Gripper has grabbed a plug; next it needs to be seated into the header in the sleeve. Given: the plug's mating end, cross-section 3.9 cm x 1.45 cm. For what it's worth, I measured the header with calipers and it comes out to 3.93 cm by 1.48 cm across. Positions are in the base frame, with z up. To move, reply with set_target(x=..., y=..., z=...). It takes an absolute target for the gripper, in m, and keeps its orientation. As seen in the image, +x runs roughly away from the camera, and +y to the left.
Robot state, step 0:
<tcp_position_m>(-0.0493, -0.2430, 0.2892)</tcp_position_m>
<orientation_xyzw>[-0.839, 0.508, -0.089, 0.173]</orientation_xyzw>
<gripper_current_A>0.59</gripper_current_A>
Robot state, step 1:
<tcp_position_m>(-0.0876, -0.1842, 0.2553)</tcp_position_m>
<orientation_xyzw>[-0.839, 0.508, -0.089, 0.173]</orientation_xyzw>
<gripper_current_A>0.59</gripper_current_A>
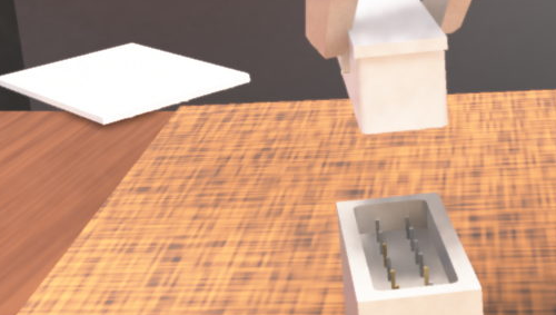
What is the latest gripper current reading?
0.59 A
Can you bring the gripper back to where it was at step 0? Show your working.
Now at (-0.0876, -0.1842, 0.2553)
Move by (0.0383, -0.0588, 0.0339)
x: -0.0876 + 0.0383 = -0.0493
y: -0.1842 - 0.0588 = -0.2430
z: 0.2553 + 0.0339 = 0.2892
=> set_target(x=-0.0493, y=-0.2430, z=0.2892)
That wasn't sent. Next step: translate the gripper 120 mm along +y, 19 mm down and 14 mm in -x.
set_target(x=-0.1016, y=-0.0642, z=0.2363)
